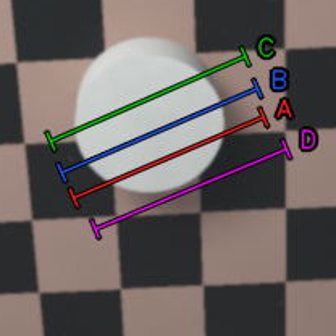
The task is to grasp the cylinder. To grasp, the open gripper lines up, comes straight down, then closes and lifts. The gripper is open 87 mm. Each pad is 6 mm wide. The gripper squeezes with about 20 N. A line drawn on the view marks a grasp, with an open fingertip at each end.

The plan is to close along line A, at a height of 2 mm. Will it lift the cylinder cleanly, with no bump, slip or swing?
No.
